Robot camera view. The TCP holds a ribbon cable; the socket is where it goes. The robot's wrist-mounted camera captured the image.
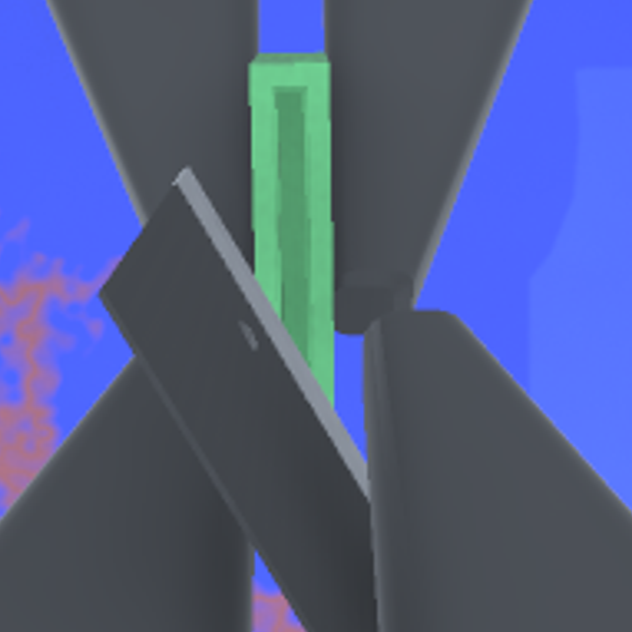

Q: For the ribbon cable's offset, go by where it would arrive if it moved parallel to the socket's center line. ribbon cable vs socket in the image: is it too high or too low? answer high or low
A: low
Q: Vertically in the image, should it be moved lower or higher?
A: Higher
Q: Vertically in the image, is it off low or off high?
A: Low
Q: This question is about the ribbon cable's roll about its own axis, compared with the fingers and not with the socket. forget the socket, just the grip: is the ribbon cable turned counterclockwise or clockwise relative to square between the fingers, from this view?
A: counterclockwise
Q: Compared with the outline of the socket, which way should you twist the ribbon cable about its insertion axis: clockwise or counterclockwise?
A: Twist it clockwise.
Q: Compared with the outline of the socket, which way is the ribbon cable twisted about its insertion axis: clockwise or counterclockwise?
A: It's twisted counterclockwise.
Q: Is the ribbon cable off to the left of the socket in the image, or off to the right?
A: It's off to the left.
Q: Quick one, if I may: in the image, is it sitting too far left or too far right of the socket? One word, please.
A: left
